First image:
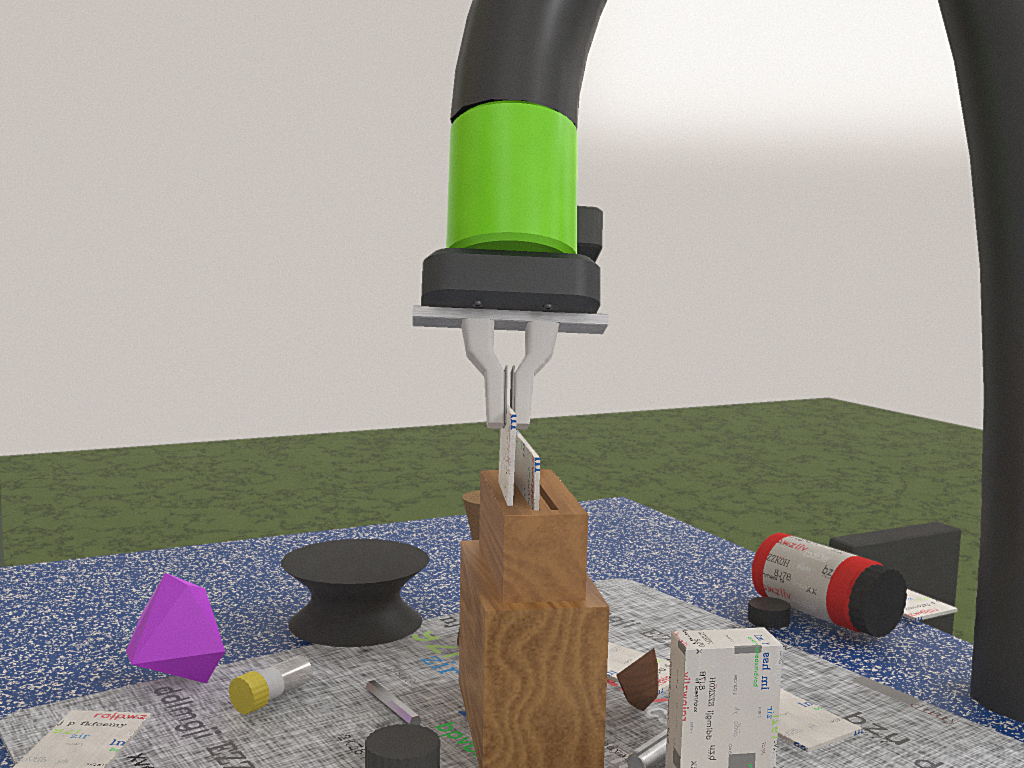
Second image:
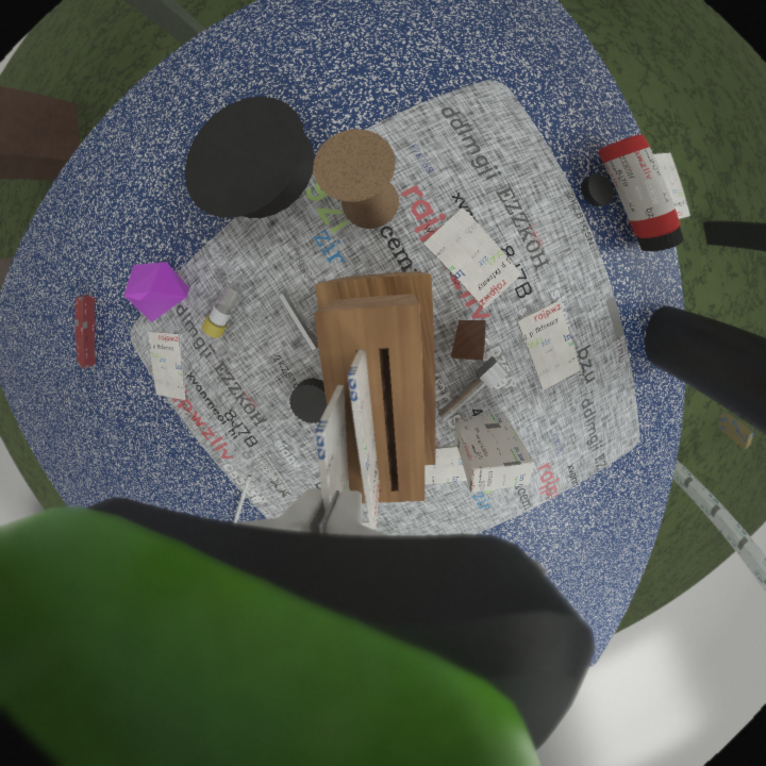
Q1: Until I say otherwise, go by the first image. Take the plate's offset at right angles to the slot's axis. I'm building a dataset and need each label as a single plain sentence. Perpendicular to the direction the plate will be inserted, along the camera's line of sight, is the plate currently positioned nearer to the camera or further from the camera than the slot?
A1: It is positioned nearer to the camera.
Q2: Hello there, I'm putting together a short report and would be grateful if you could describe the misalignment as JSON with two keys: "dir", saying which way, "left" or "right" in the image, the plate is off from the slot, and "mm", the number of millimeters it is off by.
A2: {"dir": "left", "mm": 18.3}
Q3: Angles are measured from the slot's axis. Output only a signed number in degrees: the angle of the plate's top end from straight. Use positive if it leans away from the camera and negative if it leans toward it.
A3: 5
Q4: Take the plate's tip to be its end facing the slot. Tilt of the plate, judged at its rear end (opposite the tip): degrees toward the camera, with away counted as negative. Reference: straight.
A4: -5°
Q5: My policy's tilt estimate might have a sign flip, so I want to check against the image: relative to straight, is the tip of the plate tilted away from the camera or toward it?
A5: The tip is tilted toward the camera.
